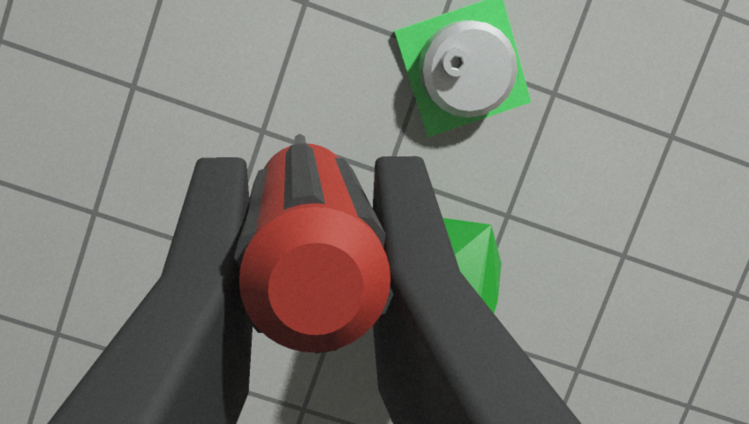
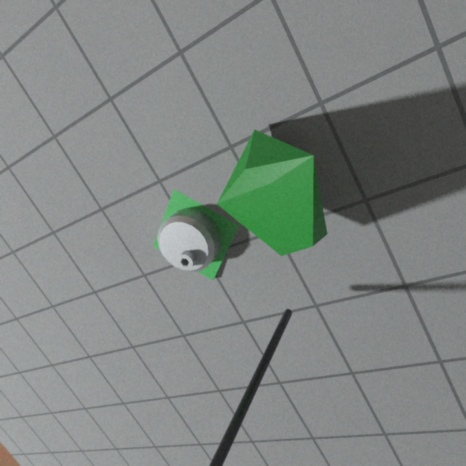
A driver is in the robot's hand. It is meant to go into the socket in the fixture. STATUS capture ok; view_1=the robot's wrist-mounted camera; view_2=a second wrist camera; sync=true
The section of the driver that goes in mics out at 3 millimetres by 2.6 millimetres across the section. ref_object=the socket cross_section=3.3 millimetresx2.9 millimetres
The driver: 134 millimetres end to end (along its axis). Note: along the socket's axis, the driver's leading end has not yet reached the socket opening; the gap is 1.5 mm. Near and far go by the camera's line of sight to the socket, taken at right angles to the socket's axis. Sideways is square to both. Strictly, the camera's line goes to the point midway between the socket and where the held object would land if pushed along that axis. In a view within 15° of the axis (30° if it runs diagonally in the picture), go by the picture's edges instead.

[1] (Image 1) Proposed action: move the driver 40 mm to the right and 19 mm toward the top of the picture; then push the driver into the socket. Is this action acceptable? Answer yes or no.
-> No. Tilt the driver's back end 2° toward the bottom of the picture, pivoting on its tip. Turn it 19° anticlockwise, as seen from its back end. Then make that move, and slide it straight in.
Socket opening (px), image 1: (456, 62)
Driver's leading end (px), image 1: (299, 139)
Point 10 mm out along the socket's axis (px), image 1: (464, 65)
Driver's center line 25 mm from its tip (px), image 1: (301, 151)
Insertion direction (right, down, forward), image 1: [-0.09, -0.24, 0.97]
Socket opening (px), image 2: (184, 262)
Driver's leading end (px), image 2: (288, 311)
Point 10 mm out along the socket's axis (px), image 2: (173, 274)
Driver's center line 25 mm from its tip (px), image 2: (268, 354)
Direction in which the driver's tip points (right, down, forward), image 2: [0.37, -0.43, 0.83]
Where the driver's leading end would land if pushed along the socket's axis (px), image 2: (289, 309)
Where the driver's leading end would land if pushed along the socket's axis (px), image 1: (299, 138)
